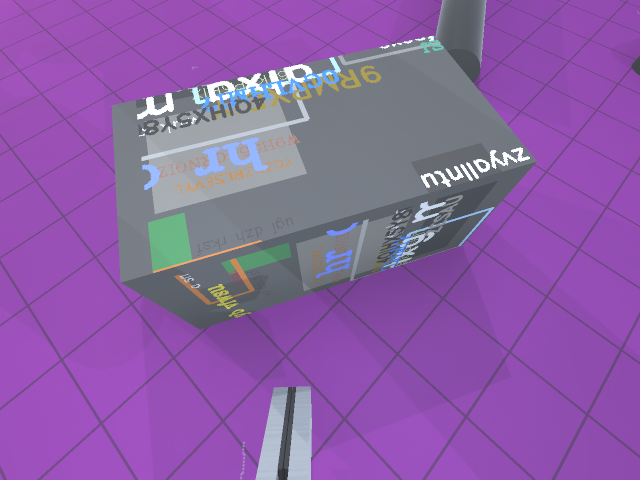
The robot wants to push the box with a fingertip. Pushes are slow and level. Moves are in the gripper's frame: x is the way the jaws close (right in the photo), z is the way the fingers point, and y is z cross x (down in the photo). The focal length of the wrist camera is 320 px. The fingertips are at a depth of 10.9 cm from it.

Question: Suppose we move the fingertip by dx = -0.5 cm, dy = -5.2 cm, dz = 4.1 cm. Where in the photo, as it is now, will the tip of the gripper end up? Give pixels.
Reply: (283, 232)

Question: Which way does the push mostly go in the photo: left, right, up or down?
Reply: up

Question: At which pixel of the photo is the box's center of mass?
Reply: (313, 185)

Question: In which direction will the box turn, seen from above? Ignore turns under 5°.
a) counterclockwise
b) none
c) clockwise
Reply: c

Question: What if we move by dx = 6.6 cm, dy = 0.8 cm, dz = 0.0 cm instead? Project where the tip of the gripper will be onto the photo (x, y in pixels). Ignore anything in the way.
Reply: (484, 419)

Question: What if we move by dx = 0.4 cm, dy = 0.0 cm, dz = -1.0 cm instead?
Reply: (302, 427)

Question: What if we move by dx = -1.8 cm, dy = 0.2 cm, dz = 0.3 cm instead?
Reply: (243, 403)
